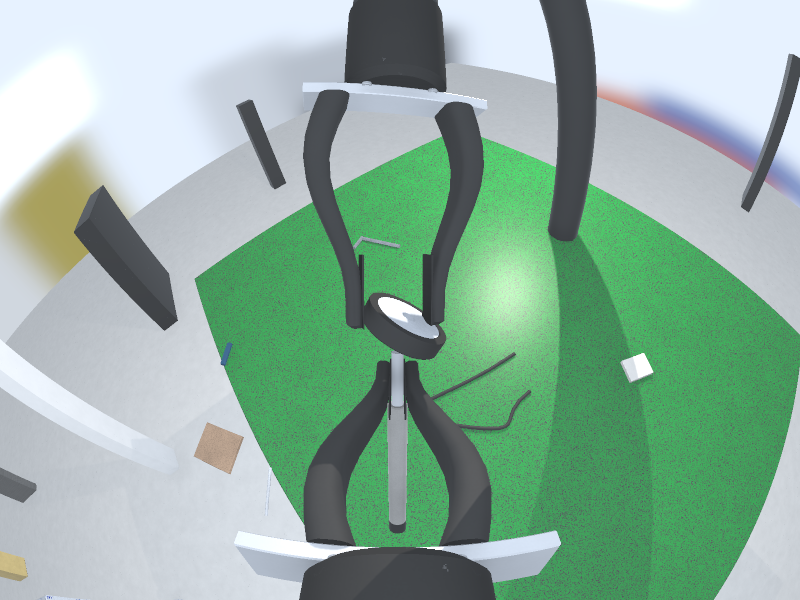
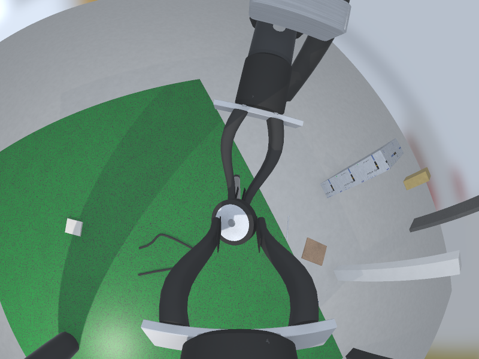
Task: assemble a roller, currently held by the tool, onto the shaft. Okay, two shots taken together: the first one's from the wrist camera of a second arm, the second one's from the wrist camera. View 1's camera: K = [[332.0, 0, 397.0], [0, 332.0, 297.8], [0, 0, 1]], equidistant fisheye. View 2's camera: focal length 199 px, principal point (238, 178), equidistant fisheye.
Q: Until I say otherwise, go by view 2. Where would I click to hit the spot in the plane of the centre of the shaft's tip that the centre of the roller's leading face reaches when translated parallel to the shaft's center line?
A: (236, 214)

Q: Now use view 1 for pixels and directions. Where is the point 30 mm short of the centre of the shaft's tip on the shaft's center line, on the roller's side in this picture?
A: (397, 298)

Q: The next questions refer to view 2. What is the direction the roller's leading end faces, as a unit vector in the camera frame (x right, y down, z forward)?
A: [0.43, -0.02, 0.90]

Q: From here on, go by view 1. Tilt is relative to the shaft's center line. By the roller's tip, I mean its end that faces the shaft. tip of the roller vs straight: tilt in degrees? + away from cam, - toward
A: +11.6°

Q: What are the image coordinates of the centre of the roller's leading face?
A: (399, 332)

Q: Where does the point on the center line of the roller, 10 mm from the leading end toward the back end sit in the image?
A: (408, 317)

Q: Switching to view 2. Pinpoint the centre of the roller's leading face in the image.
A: (236, 220)

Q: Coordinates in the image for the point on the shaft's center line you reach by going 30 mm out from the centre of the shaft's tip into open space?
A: (235, 237)

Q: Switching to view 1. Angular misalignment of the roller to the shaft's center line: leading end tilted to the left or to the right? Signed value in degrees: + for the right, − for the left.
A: -28.8

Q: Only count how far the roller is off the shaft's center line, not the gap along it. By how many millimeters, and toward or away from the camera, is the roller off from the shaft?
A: 9 mm toward the camera.

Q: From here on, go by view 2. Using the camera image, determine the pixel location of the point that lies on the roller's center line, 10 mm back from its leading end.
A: (231, 222)

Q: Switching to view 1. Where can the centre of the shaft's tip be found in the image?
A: (397, 352)

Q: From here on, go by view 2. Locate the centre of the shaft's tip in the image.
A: (235, 221)

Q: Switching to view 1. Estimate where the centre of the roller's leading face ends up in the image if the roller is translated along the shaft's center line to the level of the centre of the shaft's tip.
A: (399, 356)
